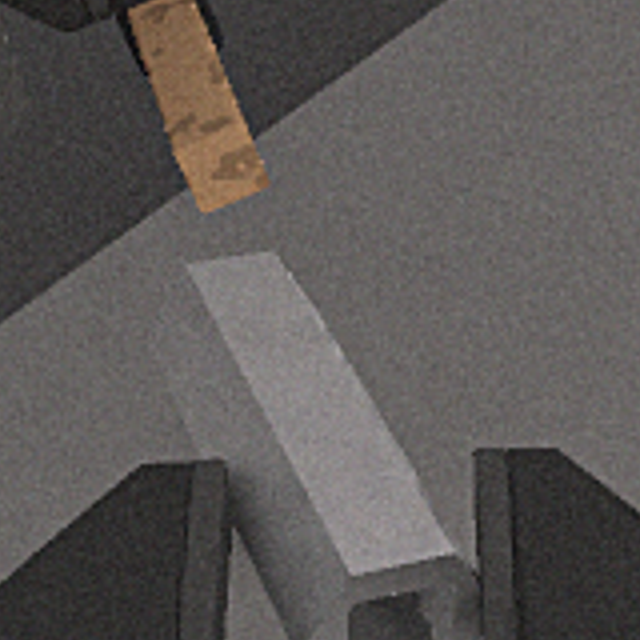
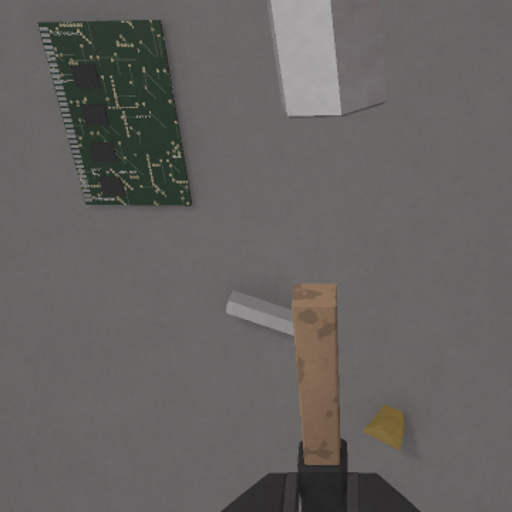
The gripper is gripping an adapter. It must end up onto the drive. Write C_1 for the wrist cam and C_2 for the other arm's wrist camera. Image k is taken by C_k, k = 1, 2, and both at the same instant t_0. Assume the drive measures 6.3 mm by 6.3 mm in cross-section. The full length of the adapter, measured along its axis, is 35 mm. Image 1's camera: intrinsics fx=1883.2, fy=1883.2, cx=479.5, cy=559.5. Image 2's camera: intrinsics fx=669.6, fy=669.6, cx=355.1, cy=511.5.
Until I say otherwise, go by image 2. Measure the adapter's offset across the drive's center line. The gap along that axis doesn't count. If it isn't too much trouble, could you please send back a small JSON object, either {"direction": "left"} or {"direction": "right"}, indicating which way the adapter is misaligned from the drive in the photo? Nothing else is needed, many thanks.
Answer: {"direction": "right"}
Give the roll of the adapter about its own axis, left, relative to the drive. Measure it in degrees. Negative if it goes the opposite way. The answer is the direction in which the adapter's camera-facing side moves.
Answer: 20
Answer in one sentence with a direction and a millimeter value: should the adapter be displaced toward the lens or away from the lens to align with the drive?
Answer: It should be displaced 1.4 mm away from the lens.
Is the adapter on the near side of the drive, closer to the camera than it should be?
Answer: Yes
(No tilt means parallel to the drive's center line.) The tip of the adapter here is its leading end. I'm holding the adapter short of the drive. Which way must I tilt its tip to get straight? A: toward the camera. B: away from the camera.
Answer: B
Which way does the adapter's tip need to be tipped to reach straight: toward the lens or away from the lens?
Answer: Away from the lens, by 6°.
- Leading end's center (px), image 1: (230, 321)
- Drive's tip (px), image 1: (222, 168)
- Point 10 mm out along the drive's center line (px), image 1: (243, 223)
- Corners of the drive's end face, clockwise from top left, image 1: (173, 151), (243, 121), (271, 185), (202, 214)
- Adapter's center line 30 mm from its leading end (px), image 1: (370, 579)
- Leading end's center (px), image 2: (333, 105)
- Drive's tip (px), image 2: (314, 295)
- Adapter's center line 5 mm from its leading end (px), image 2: (327, 53)
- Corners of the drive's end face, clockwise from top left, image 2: (294, 283), (336, 283), (335, 307), (291, 307)
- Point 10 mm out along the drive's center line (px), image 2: (311, 227)
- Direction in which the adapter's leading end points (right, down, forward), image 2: [0.10, 0.73, 0.68]
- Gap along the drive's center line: 25.1 mm
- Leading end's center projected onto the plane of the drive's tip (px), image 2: (337, 299)
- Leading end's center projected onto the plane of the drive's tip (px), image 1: (180, 172)
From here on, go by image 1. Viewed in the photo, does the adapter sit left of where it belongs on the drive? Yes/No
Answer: Yes
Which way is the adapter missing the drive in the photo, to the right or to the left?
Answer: It's missing it to the left.
